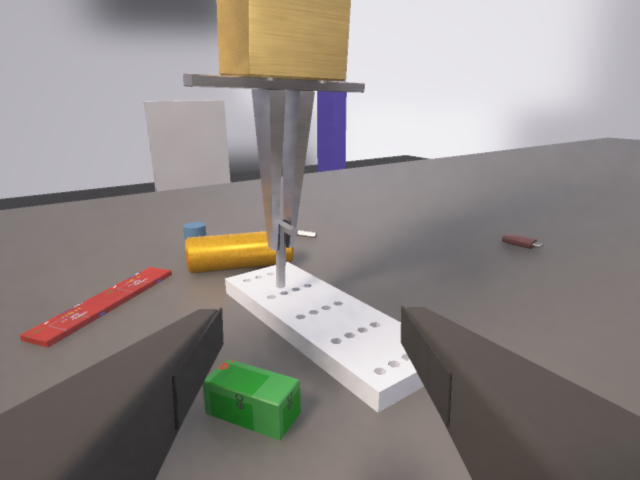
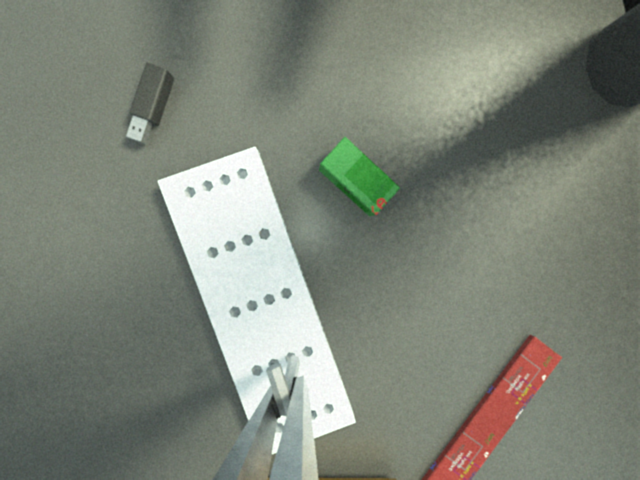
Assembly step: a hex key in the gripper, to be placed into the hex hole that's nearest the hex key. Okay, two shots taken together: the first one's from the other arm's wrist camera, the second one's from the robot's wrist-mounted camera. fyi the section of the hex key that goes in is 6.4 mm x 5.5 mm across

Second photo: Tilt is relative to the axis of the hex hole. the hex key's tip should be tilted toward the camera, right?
yes
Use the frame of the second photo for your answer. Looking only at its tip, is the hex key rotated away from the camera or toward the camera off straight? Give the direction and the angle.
Away from the camera, 2°
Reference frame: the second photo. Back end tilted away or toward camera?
toward
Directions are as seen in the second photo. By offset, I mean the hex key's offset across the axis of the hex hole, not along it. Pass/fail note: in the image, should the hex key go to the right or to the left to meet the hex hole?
To the left
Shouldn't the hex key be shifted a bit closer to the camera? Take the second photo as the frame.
No
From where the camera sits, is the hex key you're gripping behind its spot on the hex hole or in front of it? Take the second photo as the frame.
In front
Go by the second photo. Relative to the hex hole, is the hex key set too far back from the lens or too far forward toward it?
Too far forward toward the lens, 1 mm.
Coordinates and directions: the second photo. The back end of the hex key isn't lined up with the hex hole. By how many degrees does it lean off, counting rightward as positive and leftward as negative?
-3°
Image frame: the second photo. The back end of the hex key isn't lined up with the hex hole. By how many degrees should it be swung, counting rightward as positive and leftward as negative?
+3°
